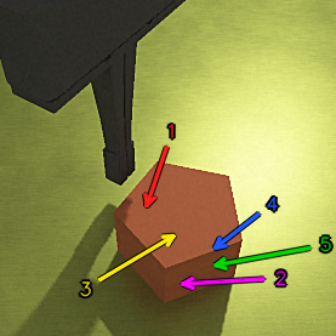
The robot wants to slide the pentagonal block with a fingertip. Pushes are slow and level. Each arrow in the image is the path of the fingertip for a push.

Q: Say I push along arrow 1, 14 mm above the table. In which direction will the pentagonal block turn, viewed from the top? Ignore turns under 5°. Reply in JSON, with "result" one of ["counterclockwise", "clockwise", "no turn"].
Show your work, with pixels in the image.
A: The push goes from (166, 147) to (146, 205).
In the image, it goes mostly down.
The center of mass is at (180, 228). Projected to the push's height, it's at (180, 233).
The push's line passes left of the center of mass.
Pushing down, left of the center of mass, turns it counterclockwise.
Answer: {"result": "counterclockwise"}
